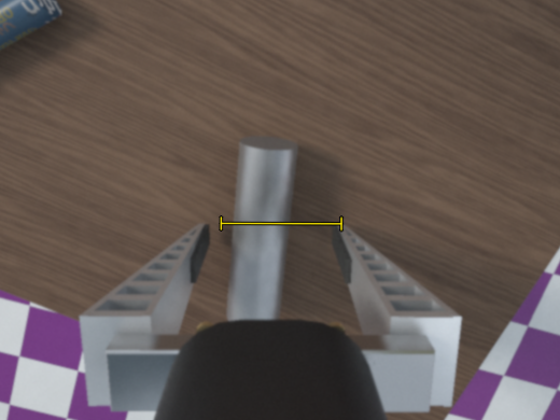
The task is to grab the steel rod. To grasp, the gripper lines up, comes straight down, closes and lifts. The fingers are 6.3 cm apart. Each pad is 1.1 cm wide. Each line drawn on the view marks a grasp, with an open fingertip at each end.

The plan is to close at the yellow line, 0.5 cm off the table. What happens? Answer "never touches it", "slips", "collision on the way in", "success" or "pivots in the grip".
success
